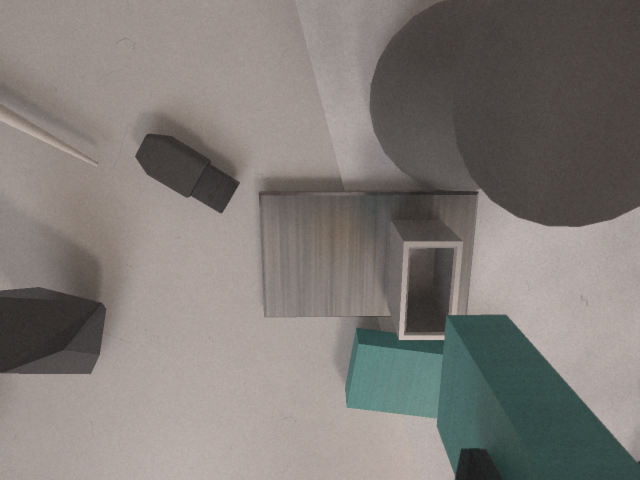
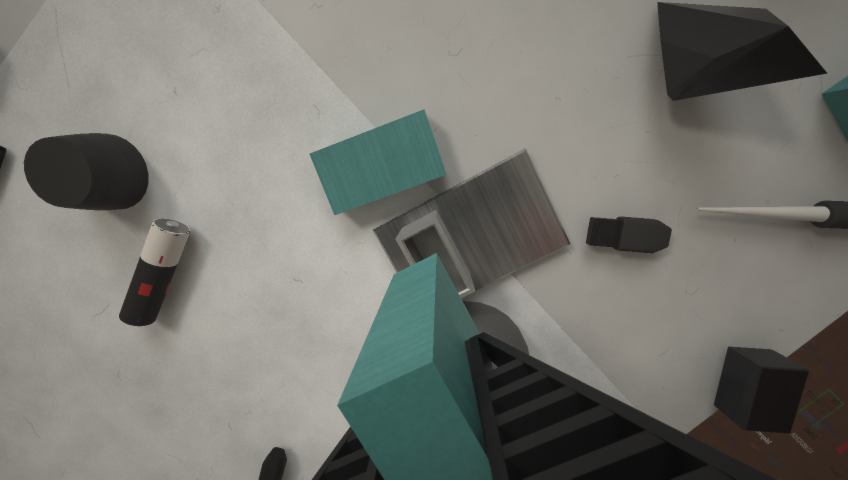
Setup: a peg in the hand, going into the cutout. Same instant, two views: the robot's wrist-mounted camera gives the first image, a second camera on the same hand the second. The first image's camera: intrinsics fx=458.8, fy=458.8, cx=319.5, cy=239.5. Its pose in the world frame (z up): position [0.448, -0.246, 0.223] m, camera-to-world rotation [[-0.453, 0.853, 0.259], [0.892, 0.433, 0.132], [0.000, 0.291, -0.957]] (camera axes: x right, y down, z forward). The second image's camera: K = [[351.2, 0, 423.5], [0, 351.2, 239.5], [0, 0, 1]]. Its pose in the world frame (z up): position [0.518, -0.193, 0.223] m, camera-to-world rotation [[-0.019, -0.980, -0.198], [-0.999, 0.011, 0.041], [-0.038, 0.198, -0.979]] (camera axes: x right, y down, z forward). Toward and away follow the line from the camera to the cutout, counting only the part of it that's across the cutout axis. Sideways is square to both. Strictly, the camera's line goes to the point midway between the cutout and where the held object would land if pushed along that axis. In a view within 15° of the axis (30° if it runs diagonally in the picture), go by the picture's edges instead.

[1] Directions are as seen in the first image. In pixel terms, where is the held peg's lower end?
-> (470, 372)
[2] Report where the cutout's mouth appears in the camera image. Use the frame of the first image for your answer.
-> (429, 292)
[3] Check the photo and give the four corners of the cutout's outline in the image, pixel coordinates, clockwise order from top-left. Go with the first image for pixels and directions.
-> (411, 249), (454, 248), (447, 333), (406, 333)
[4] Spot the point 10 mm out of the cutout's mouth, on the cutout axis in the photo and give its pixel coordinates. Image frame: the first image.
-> (438, 306)
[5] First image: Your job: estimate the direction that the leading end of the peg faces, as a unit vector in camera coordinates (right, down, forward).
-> [-0.01, -0.29, 0.96]
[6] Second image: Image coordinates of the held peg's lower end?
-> (439, 308)
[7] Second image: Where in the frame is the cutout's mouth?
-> (435, 265)
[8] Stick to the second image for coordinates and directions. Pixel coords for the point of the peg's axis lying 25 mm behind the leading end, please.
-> (439, 361)
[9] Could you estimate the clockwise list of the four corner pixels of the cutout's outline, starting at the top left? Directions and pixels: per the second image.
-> (403, 241), (433, 225), (467, 288), (437, 303)
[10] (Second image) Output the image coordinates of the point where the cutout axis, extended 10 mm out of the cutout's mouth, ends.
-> (435, 273)
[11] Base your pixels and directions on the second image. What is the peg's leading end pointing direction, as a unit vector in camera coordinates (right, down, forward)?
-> [0.04, -0.20, 0.98]
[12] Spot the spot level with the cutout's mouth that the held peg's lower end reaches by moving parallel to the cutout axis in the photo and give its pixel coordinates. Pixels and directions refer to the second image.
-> (439, 264)
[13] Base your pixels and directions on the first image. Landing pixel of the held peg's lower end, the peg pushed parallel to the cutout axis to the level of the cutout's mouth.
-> (425, 291)
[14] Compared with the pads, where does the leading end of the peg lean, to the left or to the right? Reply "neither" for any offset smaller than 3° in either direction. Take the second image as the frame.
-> neither
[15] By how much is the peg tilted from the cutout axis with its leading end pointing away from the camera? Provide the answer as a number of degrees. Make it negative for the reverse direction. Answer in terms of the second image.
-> 0
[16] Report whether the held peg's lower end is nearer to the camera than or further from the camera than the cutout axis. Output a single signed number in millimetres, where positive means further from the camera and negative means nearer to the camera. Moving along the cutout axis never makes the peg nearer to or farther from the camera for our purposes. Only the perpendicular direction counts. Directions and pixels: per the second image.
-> -0.5
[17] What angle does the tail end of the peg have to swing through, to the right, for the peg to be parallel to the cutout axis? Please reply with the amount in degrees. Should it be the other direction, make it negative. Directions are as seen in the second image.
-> 0
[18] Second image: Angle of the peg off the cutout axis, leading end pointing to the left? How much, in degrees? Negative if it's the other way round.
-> 0
